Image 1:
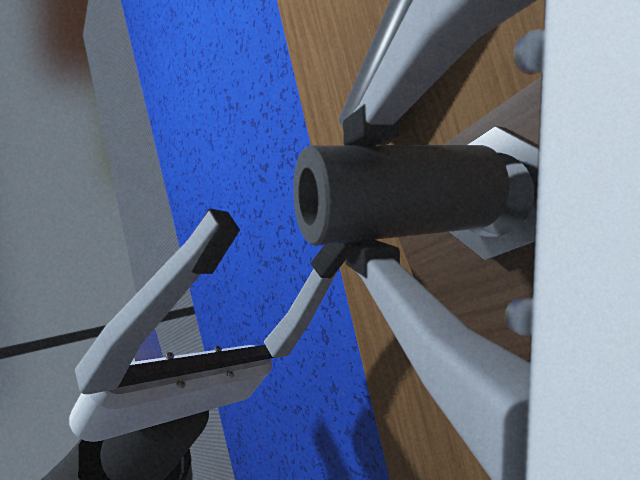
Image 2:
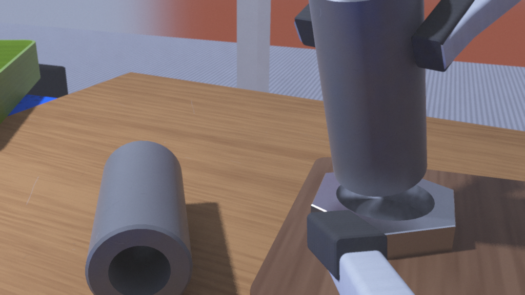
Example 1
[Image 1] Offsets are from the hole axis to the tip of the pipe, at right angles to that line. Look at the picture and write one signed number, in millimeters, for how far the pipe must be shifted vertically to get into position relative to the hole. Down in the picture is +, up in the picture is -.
+4 mm
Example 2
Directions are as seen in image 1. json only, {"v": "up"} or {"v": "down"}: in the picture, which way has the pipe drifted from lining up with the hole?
{"v": "up"}
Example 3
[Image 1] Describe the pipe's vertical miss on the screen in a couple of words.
Too far up
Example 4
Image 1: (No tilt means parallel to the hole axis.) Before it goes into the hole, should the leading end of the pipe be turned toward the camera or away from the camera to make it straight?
away
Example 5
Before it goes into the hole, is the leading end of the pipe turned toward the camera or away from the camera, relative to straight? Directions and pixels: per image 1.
toward
